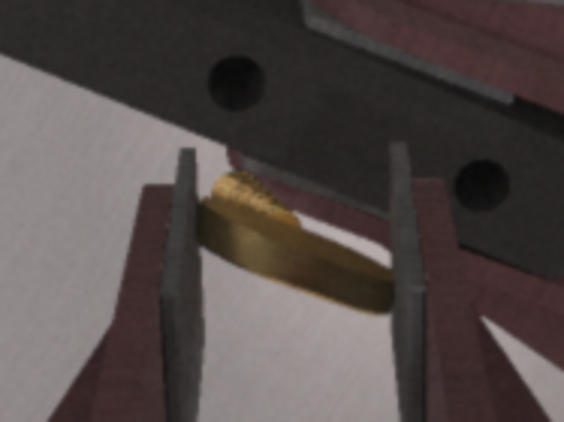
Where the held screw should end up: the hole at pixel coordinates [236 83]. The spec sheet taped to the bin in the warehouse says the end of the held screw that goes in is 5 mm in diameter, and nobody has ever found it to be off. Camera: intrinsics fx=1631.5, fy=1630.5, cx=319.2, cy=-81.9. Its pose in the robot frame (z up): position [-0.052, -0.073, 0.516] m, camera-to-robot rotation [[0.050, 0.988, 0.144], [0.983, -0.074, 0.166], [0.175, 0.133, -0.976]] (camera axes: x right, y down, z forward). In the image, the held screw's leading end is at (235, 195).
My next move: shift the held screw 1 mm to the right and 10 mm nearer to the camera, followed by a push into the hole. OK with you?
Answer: No. Swing the held screw's tail end 12° to the left and 10° further from the camera, pivoting on its tip. Then make that move, and push it straight in.
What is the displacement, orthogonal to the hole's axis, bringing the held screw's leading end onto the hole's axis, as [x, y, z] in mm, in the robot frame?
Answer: [-9.7, 0.7, 1.3]
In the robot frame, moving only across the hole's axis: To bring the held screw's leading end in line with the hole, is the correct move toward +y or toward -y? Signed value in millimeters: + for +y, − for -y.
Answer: 1
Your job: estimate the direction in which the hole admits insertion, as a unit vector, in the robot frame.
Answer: [-0.12, 0.10, -0.99]
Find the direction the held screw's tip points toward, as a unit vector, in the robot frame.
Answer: [0.06, -0.10, -0.99]
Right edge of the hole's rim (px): (266, 80)
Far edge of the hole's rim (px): (239, 111)
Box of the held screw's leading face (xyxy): [210, 170, 259, 220]
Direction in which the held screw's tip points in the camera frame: [-0.27, -0.06, 0.96]
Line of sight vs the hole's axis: 21°
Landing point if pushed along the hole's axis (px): (233, 178)
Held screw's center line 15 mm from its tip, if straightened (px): (240, 270)
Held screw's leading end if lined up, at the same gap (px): (238, 98)
